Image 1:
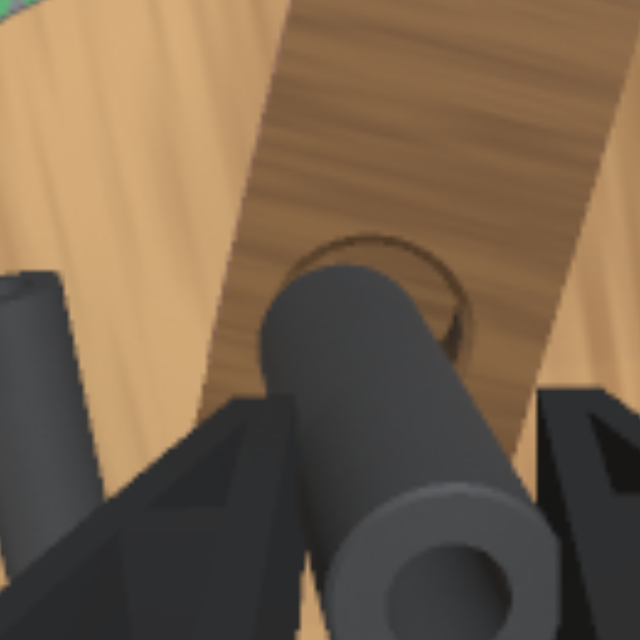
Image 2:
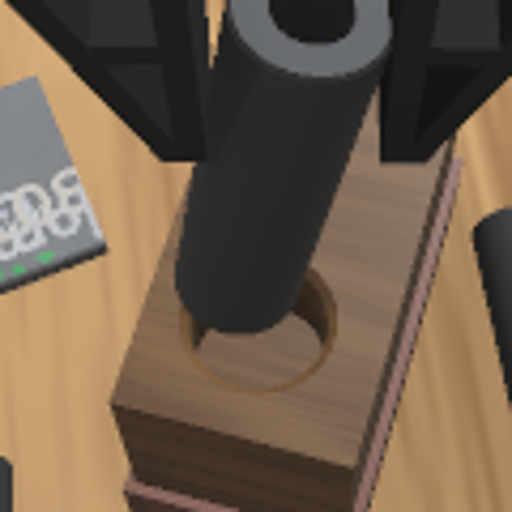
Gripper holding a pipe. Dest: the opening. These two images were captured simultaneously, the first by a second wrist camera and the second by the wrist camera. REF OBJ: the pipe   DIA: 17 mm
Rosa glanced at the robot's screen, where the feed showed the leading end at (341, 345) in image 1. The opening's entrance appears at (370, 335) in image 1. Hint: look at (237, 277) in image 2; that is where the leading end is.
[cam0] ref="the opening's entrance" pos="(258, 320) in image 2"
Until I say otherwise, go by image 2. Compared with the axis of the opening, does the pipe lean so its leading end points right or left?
Left
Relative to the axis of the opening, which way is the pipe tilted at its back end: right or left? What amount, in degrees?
Right, 9 degrees
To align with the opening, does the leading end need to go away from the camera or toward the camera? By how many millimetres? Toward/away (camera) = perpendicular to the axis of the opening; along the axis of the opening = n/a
Toward, 2 mm
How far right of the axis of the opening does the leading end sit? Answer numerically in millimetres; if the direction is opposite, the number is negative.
-2
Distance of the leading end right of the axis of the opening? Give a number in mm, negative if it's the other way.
-2
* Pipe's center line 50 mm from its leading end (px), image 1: (423, 541)
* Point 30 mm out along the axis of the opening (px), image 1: (363, 434)
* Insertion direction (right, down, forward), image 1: [-0.05, -0.44, 0.90]
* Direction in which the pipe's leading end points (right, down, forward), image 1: [-0.20, -0.42, 0.88]
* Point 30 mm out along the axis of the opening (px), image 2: (253, 218)
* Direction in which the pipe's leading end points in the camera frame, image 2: [-0.16, 0.26, 0.95]
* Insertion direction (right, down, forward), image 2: [0.00, 0.26, 0.97]
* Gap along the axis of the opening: 9 mm
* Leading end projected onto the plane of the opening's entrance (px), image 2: (239, 307)
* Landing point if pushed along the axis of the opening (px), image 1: (344, 319)
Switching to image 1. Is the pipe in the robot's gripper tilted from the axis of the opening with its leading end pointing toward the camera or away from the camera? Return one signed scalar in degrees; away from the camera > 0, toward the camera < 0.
1
